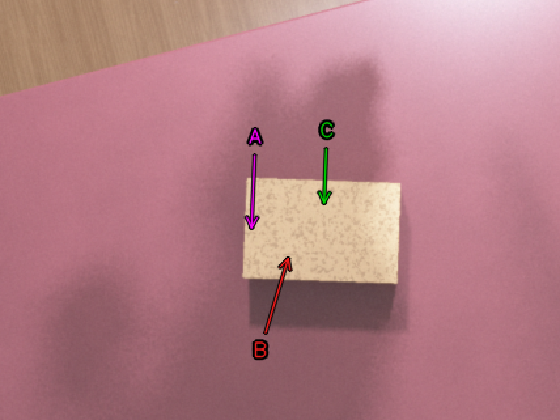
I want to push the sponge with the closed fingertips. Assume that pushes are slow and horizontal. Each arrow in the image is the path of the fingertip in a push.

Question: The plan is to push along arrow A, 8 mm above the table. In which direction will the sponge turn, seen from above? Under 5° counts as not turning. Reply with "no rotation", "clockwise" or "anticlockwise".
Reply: anticlockwise
